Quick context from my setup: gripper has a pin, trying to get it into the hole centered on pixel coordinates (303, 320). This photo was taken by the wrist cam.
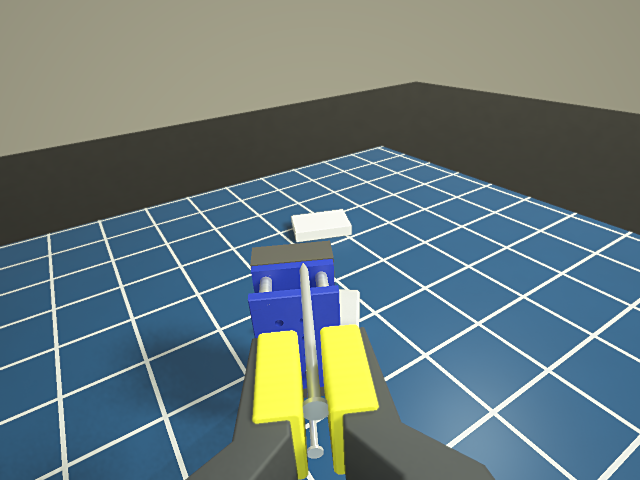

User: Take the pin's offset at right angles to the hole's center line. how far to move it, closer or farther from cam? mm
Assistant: farther, 34.0 mm
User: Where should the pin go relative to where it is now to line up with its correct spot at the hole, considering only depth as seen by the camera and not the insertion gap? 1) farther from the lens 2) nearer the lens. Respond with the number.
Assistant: 1
